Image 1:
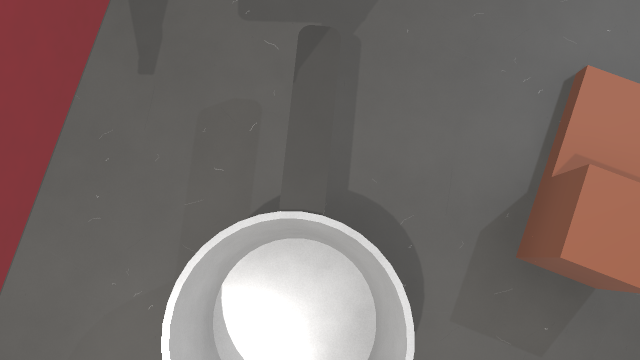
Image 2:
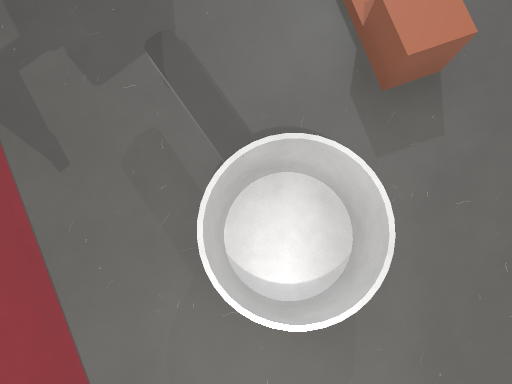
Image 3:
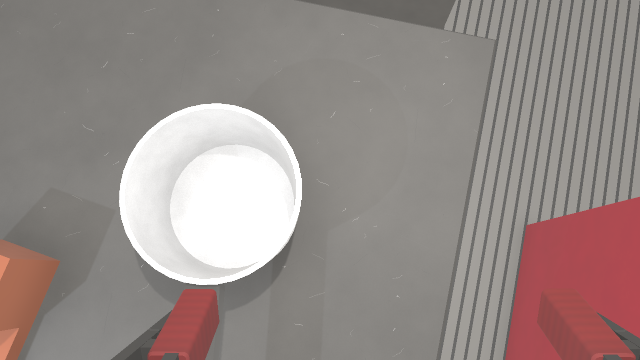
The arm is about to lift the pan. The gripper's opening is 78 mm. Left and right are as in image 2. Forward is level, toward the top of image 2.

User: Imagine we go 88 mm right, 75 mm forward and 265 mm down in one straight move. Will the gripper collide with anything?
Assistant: Yes.
